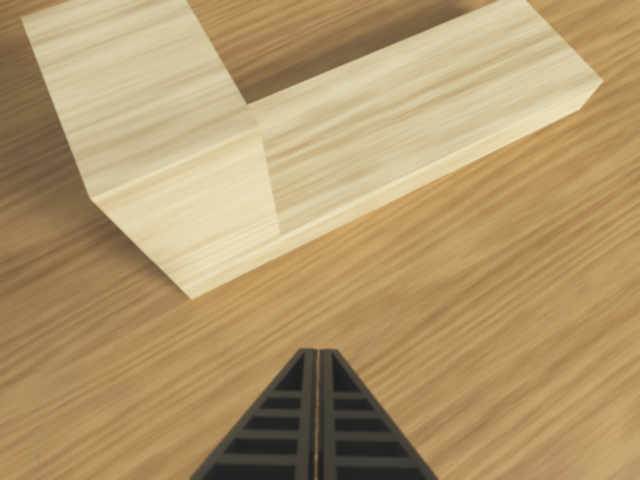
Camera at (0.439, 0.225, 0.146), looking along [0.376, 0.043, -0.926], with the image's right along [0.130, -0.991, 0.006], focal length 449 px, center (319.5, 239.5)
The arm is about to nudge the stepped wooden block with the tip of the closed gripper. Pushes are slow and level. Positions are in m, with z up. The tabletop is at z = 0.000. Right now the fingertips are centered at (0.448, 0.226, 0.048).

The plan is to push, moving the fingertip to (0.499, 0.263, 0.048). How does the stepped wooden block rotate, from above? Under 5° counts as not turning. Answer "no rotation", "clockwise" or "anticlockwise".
clockwise

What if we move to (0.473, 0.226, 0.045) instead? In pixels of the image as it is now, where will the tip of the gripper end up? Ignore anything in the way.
(331, 271)

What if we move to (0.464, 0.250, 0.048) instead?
(221, 289)
